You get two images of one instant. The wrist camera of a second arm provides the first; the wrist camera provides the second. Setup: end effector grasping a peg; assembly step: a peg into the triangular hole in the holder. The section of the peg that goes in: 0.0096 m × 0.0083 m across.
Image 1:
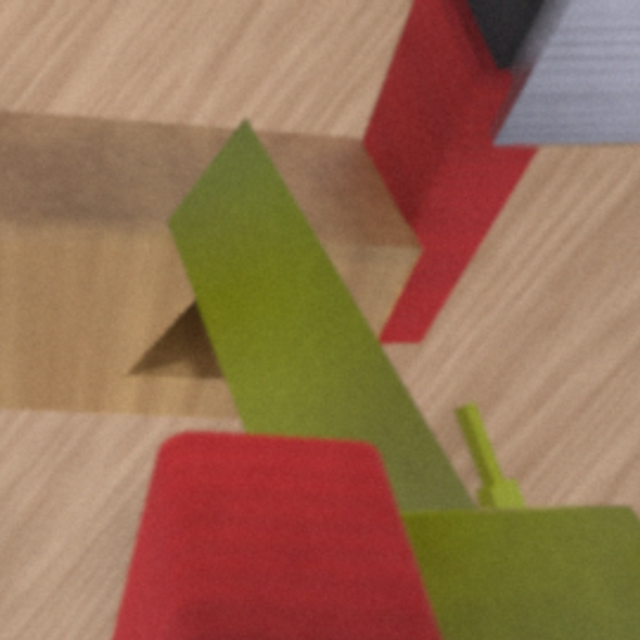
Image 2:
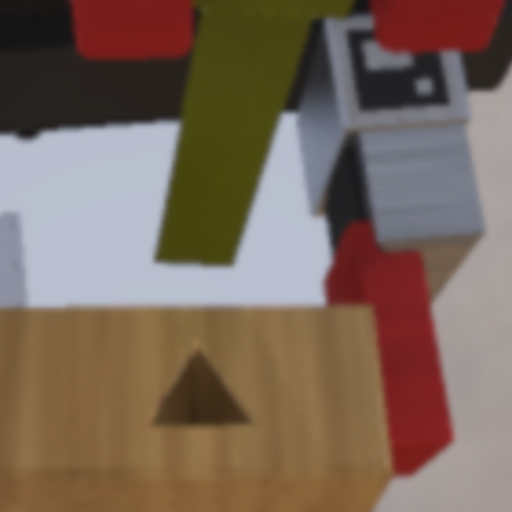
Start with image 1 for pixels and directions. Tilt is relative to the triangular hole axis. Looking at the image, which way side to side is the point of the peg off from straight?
Left
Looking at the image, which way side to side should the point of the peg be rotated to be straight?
Right
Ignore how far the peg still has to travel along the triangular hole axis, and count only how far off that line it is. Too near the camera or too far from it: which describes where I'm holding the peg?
Too near the camera.
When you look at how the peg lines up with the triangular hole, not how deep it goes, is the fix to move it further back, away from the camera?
Yes
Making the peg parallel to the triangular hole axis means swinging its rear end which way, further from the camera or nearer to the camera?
Nearer
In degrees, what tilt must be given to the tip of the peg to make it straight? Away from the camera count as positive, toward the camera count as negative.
+2°
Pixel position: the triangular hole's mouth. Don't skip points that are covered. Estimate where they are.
(183, 355)
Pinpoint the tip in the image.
(227, 189)
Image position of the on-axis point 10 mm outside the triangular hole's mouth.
(194, 417)
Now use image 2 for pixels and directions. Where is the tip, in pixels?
(192, 246)
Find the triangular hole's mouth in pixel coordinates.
(200, 396)
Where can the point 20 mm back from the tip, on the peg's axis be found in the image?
(220, 133)
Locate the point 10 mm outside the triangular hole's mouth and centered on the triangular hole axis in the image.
(205, 354)
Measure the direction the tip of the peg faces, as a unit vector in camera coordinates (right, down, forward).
[-0.12, 0.42, 0.90]
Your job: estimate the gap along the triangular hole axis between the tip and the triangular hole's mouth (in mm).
2.6 mm
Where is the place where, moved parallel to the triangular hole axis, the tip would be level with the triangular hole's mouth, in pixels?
(191, 258)
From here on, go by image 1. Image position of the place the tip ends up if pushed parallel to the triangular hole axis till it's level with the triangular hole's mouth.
(222, 174)
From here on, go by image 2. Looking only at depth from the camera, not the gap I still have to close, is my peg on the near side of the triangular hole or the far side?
It's on the far side.
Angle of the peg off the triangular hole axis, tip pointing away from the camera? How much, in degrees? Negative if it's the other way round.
-1
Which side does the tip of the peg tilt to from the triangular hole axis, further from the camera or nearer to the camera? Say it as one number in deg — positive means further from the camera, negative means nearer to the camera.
-1
